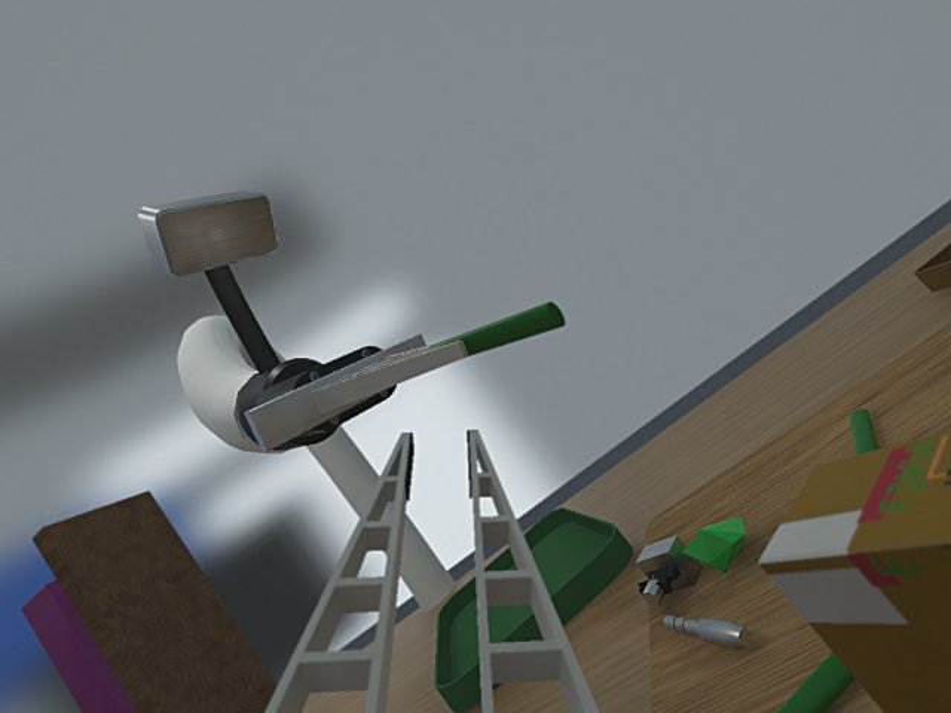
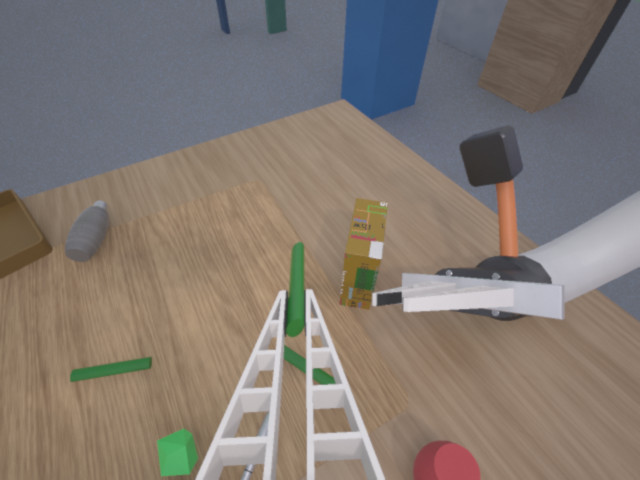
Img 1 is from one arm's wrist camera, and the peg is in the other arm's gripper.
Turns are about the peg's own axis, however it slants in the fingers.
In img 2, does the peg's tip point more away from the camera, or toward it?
Away

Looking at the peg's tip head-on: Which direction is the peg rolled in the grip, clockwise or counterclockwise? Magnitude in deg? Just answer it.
27 degrees counterclockwise

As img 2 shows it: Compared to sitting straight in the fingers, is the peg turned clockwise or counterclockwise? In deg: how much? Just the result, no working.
27 degrees clockwise
